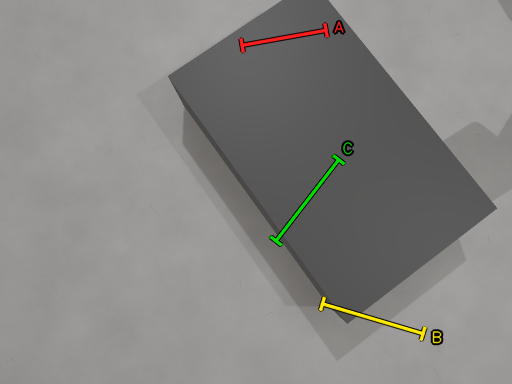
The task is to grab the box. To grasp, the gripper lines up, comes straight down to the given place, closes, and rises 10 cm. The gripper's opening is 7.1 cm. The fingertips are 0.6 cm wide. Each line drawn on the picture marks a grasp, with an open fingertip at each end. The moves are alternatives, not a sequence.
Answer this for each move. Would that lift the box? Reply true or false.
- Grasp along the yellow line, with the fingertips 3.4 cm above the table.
false
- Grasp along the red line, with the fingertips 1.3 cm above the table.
false
